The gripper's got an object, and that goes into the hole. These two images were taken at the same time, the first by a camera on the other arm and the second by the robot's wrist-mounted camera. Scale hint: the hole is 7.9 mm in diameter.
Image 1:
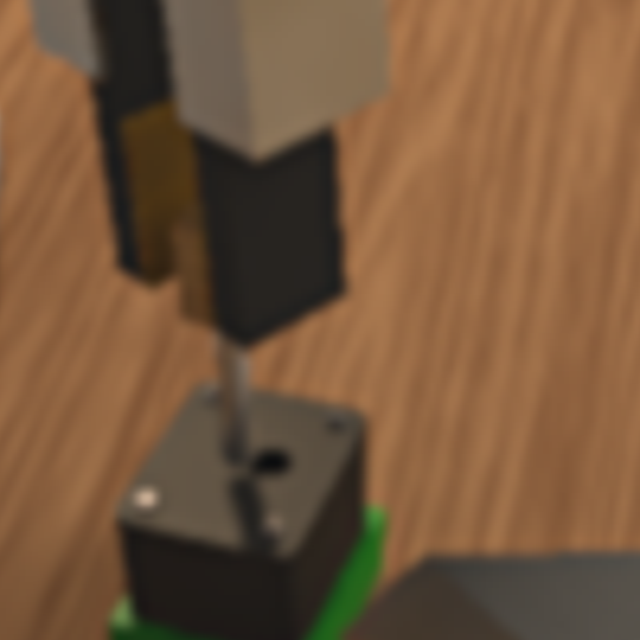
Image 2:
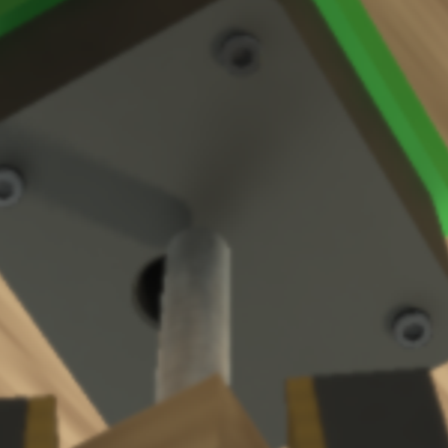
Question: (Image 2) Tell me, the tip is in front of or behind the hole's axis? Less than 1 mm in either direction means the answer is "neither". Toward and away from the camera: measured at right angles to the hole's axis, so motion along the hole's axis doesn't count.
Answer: in front

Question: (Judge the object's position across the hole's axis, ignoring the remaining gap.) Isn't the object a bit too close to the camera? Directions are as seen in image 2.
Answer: Yes

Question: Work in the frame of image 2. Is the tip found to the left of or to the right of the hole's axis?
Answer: right
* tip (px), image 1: [237, 455]
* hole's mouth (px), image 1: [270, 462]
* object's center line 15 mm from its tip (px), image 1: [234, 395]
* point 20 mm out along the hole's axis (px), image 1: [264, 380]
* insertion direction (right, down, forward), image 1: [0.14, 0.81, 0.57]
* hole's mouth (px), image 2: [176, 293]
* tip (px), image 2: [197, 255]
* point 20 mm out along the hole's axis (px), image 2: [177, 405]
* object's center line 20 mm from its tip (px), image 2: [192, 366]
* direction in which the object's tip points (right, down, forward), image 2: [-0.02, -0.32, 0.95]
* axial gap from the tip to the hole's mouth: 3.8 mm
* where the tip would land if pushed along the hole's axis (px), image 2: [197, 236]
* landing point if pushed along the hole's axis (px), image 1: [239, 471]

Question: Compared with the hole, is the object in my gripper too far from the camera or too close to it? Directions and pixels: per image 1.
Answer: It's too close to the camera.
